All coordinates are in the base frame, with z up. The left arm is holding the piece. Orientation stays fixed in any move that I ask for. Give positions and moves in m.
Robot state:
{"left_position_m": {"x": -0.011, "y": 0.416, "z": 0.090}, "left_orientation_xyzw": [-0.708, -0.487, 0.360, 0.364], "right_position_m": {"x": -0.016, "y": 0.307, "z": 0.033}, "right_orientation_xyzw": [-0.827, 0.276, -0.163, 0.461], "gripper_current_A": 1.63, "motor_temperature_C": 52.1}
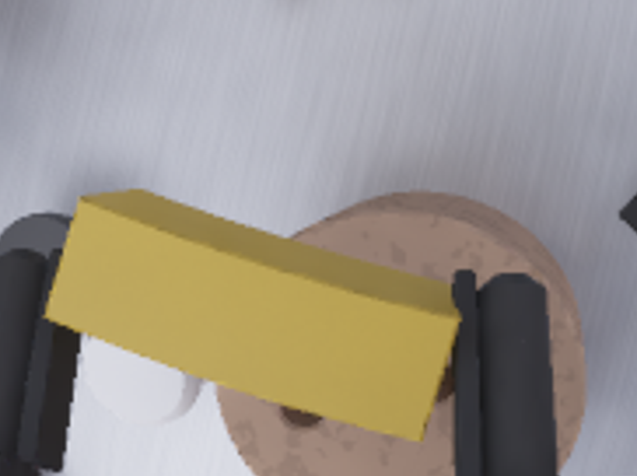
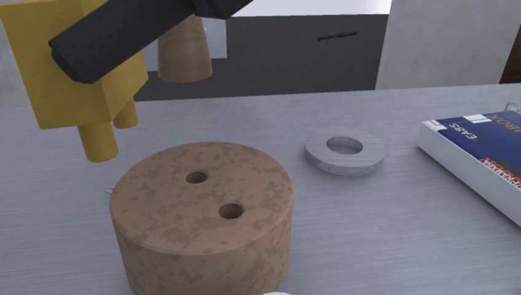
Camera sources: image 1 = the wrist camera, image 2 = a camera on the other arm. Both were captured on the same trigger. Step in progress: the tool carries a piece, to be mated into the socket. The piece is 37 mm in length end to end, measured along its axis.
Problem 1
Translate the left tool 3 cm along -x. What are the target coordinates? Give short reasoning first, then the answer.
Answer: Now at {"x": -0.011, "y": 0.416, "z": 0.090}
Move by {"x": -0.030, "y": 0.000, "z": 0.000}
x: -0.011 - 0.030 = -0.041
y: 0.416 + 0.000 = 0.416
z: 0.090 + 0.000 = 0.090
Answer: {"x": -0.041, "y": 0.416, "z": 0.090}
